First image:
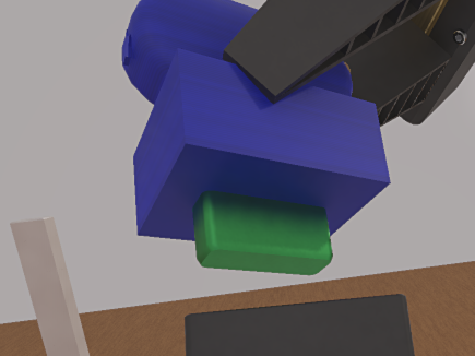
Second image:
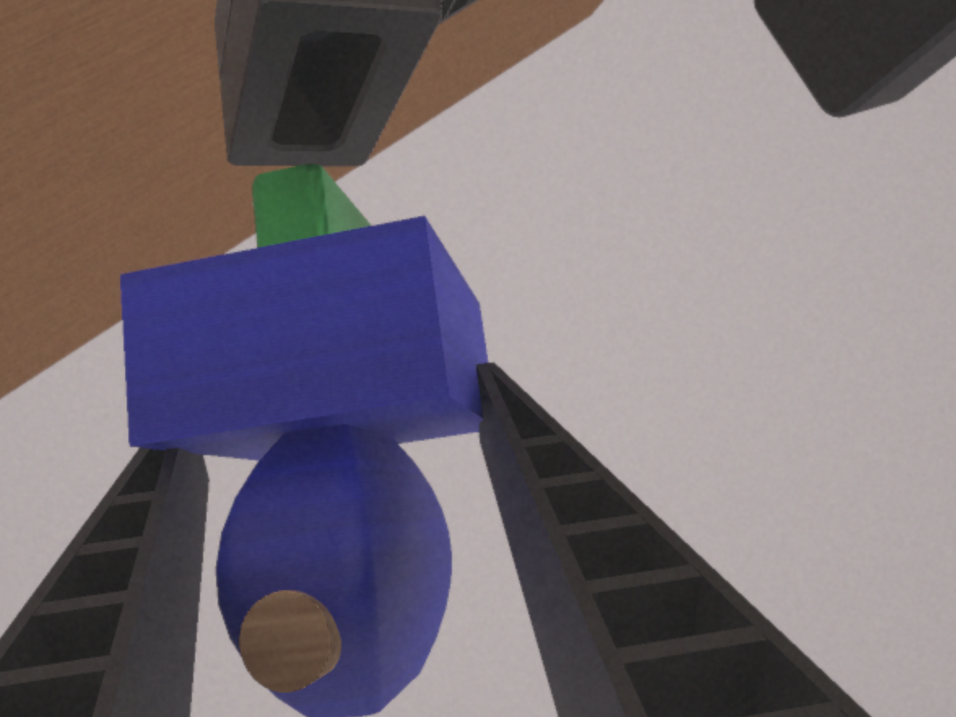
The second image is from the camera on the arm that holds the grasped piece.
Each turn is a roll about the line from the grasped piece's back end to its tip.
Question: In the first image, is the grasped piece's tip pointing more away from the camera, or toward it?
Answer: toward

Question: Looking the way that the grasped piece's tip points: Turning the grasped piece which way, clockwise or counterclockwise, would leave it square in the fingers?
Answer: clockwise

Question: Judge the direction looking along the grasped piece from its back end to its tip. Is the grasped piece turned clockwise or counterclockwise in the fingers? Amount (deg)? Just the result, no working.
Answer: 15° counterclockwise
